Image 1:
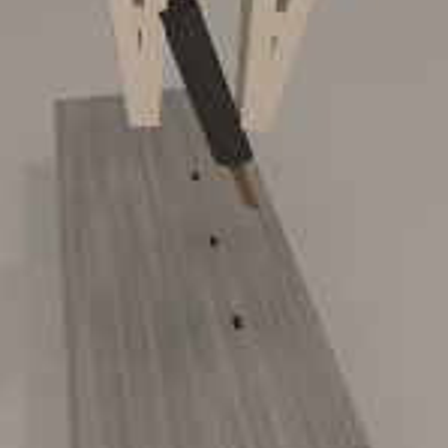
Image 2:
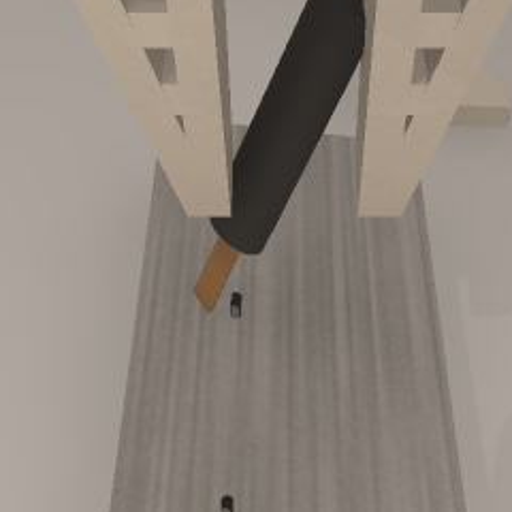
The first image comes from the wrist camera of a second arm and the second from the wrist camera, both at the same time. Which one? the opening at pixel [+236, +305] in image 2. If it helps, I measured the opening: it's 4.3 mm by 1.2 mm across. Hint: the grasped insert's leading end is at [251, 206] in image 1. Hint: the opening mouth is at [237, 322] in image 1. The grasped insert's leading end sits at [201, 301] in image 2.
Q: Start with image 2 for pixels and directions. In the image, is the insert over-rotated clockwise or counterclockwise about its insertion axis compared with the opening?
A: counterclockwise

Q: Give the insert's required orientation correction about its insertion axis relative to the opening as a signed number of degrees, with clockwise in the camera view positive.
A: 29°
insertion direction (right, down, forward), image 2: [-0.14, 0.68, 0.72]
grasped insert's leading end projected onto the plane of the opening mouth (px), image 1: [255, 284]

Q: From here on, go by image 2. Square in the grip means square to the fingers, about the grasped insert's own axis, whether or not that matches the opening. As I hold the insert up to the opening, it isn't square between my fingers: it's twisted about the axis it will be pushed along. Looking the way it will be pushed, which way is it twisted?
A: Counterclockwise

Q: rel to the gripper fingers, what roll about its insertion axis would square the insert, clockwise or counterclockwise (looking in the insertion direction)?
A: clockwise
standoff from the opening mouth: 13.6 mm
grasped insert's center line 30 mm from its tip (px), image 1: [191, 46]
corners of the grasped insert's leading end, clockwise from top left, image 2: [192, 290], [197, 289], [211, 313], [206, 313]

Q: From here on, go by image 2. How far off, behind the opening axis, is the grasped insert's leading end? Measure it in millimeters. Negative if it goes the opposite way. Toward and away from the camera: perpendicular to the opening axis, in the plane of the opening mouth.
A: -12.2

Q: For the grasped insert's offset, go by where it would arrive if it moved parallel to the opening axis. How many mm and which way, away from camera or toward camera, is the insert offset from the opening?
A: 12.2 mm toward the camera.
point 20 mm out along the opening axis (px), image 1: [230, 201]
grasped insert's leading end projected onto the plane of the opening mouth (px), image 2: [193, 377]

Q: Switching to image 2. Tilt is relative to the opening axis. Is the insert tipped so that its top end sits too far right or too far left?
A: right

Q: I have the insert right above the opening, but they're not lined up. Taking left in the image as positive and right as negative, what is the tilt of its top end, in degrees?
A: -15°

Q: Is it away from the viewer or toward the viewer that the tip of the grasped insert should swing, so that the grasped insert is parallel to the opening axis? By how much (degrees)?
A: away, 10 degrees

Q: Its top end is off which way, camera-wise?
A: Away from the camera.
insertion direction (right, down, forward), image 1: [0.08, 0.92, 0.39]
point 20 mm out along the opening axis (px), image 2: [253, 187]

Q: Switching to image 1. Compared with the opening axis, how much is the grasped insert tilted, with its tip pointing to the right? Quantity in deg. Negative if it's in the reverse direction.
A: +15

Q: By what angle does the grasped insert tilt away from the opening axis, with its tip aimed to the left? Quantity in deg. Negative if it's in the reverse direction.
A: -15
